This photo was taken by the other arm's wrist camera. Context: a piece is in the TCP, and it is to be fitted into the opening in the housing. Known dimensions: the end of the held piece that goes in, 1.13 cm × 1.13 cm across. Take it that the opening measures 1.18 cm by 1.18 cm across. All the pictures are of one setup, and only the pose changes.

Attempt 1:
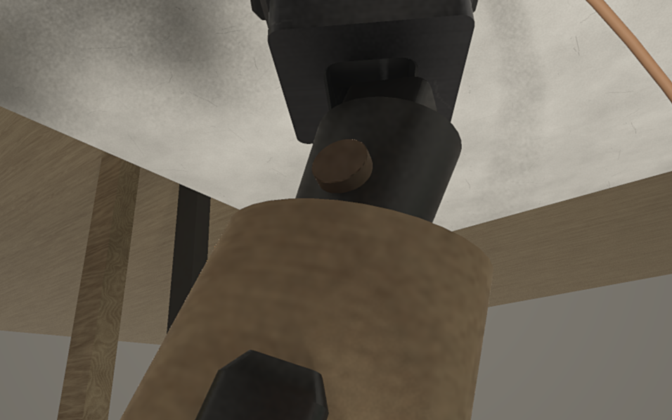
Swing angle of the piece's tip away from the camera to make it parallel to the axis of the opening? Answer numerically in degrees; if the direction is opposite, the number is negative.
-12.0
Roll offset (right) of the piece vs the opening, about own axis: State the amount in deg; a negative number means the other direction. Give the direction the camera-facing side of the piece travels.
-18.3
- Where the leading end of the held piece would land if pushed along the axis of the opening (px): (395, 89)
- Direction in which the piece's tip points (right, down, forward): [0.32, -0.79, 0.52]

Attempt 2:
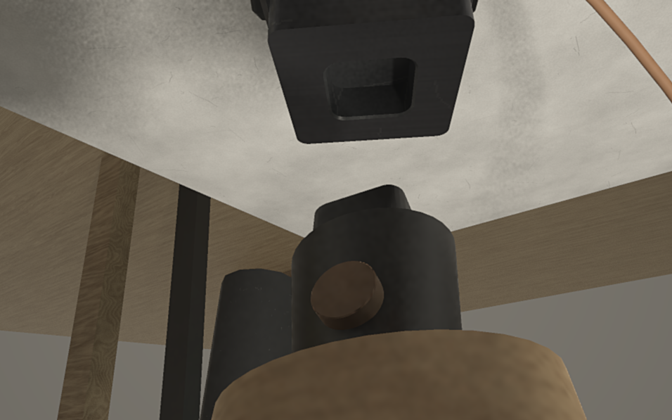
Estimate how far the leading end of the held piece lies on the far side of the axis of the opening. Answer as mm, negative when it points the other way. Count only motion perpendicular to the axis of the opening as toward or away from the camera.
1
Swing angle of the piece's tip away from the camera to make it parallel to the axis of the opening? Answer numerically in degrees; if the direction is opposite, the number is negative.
-26.1
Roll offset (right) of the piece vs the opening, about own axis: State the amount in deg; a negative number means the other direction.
-18.6
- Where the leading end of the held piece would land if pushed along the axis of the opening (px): (363, 99)
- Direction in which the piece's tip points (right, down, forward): [0.03, -0.64, 0.77]

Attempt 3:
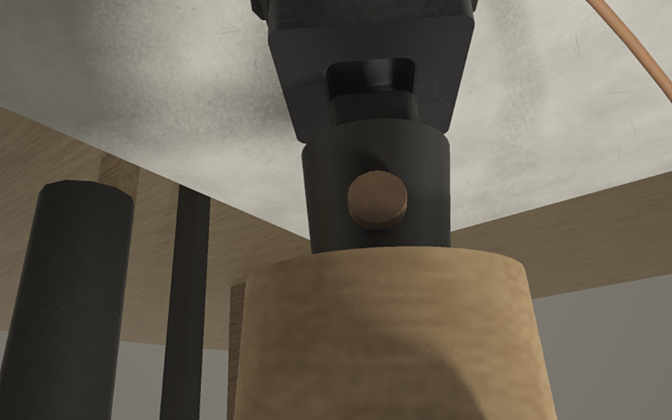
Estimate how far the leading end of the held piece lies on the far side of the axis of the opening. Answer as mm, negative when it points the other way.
0
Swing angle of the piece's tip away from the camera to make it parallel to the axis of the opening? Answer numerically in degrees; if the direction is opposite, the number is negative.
-3.5
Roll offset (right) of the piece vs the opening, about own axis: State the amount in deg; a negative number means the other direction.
-1.3
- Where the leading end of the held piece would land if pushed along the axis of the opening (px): (371, 92)
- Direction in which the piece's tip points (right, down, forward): [-0.01, -0.89, 0.46]

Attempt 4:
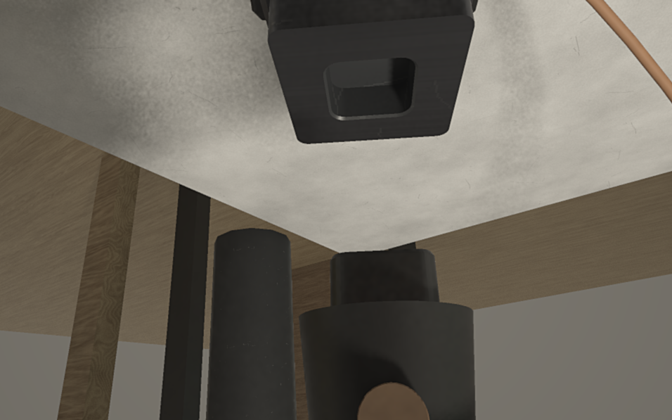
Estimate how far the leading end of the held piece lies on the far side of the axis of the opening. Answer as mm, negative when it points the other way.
0
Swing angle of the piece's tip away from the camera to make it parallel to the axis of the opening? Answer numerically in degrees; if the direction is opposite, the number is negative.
0.0
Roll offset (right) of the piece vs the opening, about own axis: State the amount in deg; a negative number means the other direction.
0.0
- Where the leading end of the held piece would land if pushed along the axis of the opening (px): (370, 91)
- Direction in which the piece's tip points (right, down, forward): [-0.02, -0.91, 0.41]

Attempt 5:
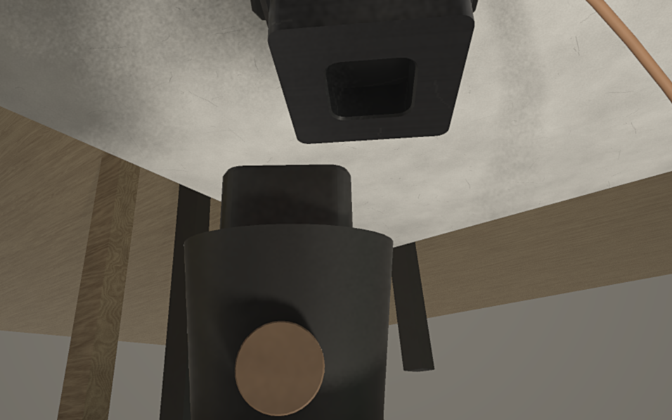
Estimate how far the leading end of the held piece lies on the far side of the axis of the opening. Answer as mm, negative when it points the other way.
-12
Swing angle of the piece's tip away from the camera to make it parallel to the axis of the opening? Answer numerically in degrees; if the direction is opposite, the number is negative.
6.5
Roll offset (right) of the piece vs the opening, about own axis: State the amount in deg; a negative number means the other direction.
5.7
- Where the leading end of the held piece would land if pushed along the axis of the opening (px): (295, 28)
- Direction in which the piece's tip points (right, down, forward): [-0.02, -0.95, 0.30]

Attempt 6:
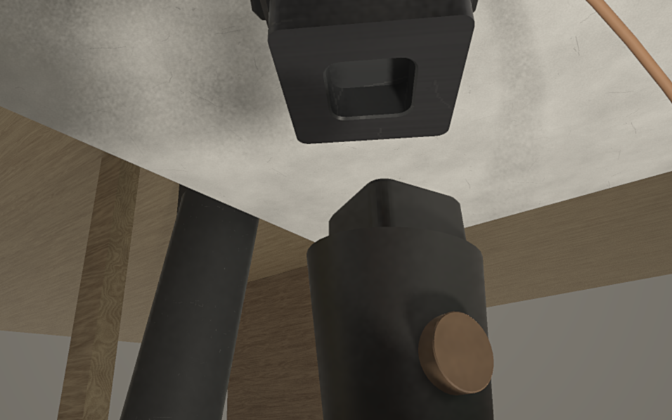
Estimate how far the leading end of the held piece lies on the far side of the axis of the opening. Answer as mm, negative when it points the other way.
-5
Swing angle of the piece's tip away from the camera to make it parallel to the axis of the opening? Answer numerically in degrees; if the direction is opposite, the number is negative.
-4.2
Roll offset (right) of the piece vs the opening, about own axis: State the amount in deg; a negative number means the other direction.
33.1
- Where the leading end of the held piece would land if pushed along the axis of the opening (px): (381, 63)
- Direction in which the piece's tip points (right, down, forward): [-0.02, -0.88, 0.48]

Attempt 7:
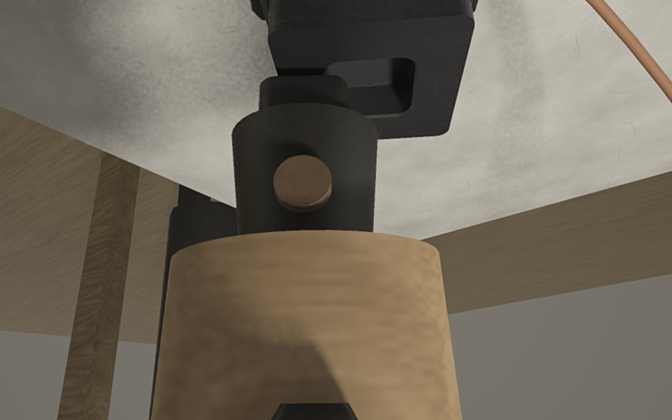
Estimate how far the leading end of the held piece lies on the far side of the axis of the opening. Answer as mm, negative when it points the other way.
0
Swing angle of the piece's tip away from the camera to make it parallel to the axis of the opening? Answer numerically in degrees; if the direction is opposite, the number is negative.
-0.2
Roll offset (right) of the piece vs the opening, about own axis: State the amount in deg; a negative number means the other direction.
5.7
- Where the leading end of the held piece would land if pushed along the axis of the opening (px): (305, 91)
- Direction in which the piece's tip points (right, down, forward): [-0.04, -0.91, 0.41]

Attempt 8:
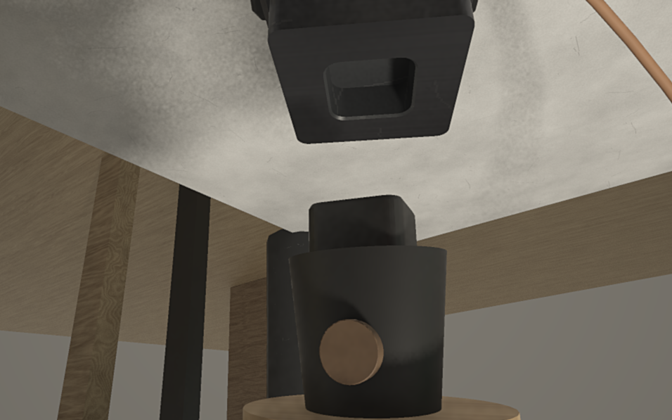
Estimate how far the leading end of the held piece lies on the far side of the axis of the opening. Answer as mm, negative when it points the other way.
0
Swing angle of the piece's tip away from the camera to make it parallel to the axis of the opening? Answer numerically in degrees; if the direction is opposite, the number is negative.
10.4
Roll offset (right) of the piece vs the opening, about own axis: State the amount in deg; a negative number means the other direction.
-14.6
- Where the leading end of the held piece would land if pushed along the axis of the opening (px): (358, 92)
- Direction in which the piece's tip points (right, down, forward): [-0.03, -0.97, 0.24]
